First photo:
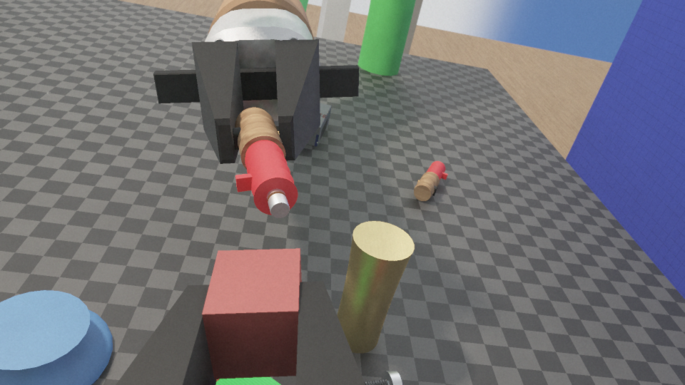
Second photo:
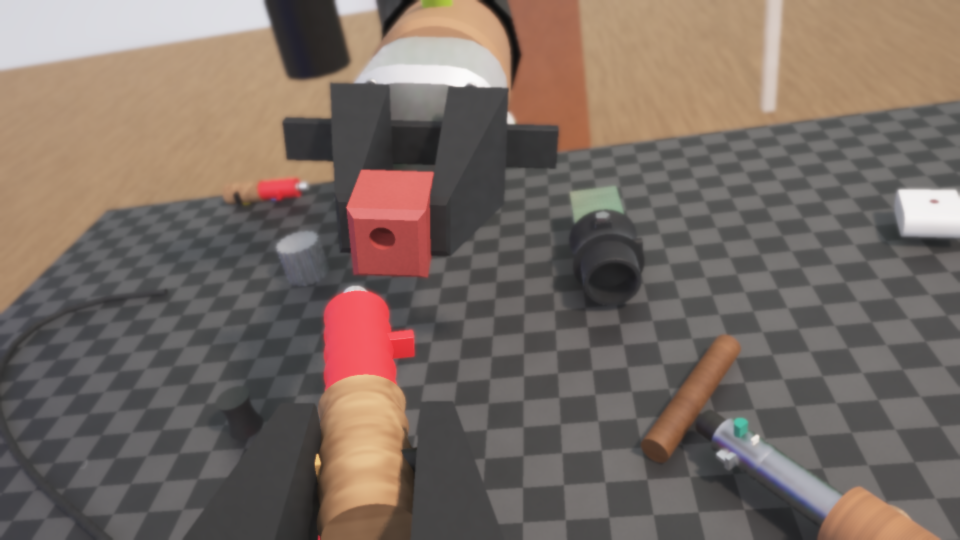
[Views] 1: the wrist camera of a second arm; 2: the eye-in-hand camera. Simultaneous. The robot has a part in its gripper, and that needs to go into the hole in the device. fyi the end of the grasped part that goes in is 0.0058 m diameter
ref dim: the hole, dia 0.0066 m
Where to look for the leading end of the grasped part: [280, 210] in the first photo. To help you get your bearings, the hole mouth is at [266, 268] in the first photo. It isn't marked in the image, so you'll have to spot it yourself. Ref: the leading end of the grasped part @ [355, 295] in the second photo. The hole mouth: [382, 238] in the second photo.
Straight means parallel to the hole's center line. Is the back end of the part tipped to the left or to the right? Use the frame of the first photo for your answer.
left

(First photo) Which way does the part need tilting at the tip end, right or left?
Left

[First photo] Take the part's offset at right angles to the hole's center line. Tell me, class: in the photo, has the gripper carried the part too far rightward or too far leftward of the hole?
It has carried it too far rightward.

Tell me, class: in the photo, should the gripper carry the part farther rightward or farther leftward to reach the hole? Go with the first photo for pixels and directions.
It should carry it farther leftward.

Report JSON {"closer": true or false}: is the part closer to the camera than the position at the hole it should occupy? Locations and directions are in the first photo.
{"closer": true}

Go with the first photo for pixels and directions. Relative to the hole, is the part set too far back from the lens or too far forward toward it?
Too far forward toward the lens, 1 mm.
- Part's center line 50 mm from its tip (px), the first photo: [257, 137]
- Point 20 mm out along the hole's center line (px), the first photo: [272, 222]
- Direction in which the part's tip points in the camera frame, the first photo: [0.27, 0.52, -0.81]
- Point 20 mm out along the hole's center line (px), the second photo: [368, 285]
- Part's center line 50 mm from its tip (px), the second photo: [366, 474]
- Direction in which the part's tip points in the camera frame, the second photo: [-0.18, -0.54, 0.82]
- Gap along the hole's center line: 25 mm
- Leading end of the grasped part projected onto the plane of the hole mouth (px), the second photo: [373, 236]
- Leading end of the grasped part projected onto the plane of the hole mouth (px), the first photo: [275, 265]

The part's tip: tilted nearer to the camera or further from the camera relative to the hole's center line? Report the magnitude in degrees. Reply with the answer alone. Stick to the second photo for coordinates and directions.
Further, 5°

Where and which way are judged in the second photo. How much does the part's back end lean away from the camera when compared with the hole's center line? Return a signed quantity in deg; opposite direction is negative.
-5
